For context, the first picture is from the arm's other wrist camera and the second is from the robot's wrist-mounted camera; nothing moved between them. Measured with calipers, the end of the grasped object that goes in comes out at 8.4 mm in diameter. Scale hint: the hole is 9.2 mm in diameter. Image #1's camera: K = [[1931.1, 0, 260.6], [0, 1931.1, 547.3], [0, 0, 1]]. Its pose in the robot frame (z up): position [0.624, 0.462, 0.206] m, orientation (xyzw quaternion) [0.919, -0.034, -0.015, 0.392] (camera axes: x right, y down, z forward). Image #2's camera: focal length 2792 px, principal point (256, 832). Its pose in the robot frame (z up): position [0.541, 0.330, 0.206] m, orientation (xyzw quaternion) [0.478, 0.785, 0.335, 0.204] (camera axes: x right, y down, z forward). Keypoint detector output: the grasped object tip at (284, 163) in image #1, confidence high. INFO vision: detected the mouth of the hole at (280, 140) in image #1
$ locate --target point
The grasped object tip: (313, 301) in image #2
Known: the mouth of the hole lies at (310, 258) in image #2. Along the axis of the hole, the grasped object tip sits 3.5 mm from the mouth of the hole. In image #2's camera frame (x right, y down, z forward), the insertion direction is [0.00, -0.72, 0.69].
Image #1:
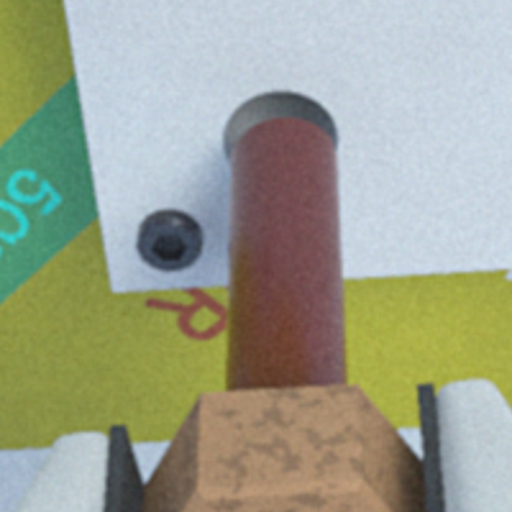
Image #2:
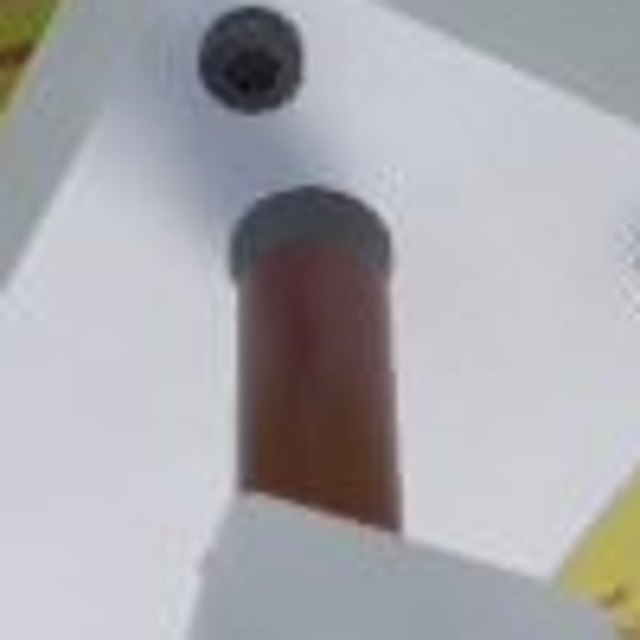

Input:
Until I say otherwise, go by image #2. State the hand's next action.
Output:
It's lined up and straight, so guide it straight in.

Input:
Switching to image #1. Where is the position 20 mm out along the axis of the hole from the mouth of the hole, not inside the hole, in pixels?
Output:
(282, 301)

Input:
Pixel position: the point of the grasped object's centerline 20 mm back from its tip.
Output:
(286, 328)

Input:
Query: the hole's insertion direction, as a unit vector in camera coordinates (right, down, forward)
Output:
[0.00, -0.72, 0.69]

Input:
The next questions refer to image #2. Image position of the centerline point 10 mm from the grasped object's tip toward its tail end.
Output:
(316, 415)

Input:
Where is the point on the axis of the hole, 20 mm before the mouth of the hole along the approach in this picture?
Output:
(315, 490)

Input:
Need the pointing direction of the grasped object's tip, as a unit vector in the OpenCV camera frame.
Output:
[0.00, -0.72, 0.69]

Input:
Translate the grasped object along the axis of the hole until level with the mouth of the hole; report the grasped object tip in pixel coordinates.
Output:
(312, 264)

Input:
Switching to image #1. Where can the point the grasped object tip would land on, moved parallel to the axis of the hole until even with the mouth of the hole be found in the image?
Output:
(283, 137)
